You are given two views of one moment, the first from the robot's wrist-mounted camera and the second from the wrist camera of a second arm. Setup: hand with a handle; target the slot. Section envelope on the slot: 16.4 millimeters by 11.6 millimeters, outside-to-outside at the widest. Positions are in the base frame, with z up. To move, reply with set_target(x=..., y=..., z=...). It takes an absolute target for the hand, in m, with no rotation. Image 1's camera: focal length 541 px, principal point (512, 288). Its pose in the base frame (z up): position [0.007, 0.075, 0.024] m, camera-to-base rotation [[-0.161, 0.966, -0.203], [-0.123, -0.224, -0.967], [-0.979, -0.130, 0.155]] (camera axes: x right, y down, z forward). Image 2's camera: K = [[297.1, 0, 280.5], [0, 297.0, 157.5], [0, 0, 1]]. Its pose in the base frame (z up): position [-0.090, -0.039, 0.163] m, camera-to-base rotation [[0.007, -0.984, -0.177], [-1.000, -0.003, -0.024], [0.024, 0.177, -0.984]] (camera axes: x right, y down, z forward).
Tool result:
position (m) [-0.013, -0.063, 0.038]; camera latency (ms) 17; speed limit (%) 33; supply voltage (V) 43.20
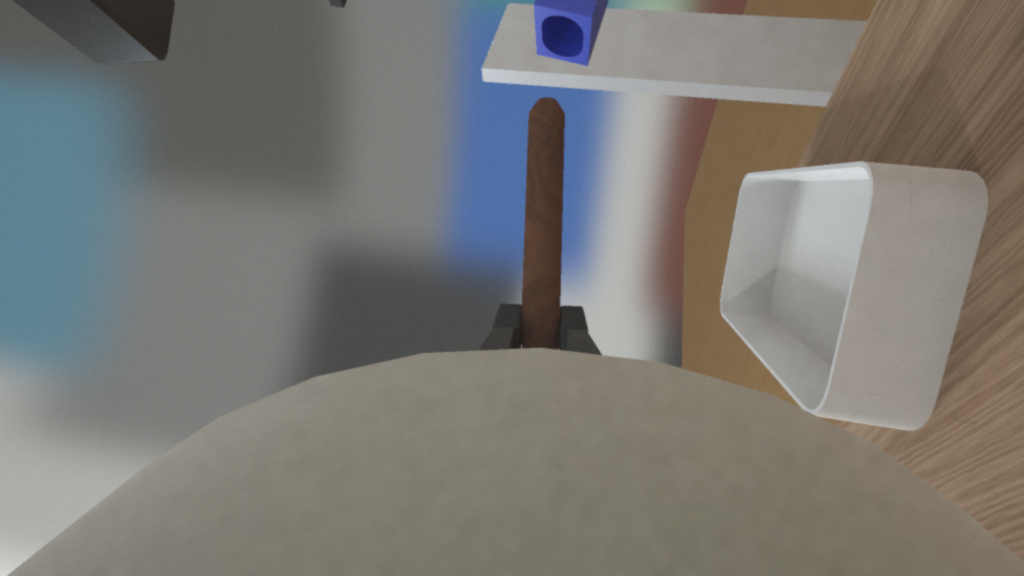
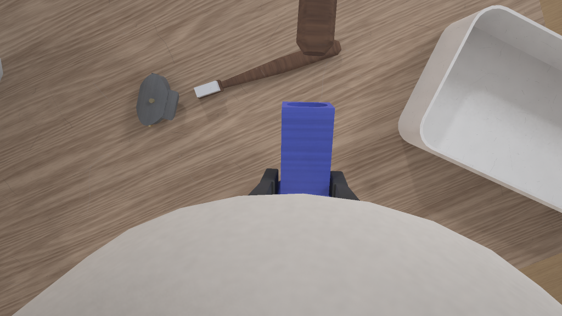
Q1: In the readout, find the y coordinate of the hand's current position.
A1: -0.063
